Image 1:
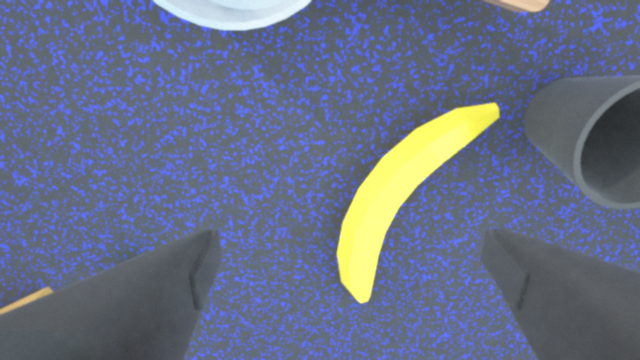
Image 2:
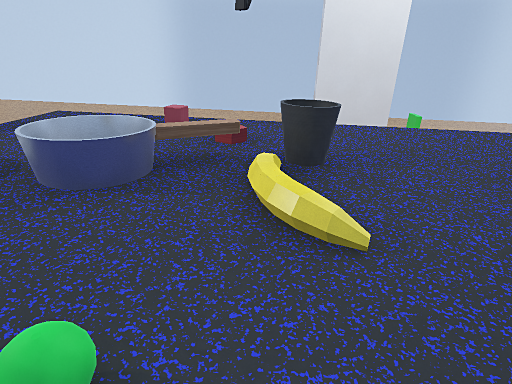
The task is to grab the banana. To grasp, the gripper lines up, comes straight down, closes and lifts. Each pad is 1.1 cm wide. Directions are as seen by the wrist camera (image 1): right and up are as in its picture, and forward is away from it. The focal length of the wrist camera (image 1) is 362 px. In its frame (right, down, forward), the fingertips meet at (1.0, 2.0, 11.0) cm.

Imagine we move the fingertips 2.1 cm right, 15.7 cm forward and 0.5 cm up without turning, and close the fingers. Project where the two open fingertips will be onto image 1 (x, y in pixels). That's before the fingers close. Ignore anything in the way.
(307, 200) and (415, 200)

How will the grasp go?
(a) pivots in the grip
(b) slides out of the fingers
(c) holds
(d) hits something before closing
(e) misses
c

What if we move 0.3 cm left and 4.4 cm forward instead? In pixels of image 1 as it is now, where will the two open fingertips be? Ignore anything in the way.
(242, 226) and (429, 225)

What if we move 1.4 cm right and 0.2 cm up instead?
(265, 237) and (526, 236)

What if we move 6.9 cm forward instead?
(258, 220) and (420, 219)

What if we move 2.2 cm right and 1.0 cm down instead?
(293, 278) and (555, 277)

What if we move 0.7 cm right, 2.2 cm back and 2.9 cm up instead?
(225, 142) and (552, 141)

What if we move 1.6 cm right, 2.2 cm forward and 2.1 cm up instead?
(282, 176) and (499, 176)

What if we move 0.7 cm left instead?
(197, 244) and (459, 244)
